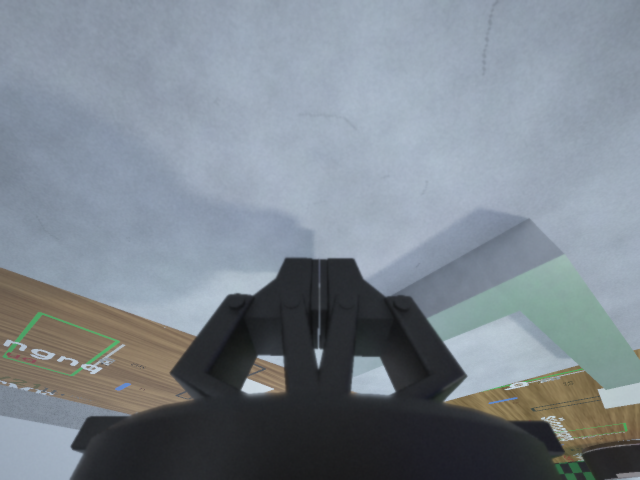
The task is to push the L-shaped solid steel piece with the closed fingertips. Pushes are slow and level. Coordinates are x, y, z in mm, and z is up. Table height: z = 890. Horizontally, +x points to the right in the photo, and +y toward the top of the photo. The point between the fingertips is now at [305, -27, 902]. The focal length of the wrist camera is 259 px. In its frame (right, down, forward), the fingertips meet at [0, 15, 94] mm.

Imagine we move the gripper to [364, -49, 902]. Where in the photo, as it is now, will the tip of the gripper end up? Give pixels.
[461, 315]

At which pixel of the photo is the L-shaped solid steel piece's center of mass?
[511, 324]

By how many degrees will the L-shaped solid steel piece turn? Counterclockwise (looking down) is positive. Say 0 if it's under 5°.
0
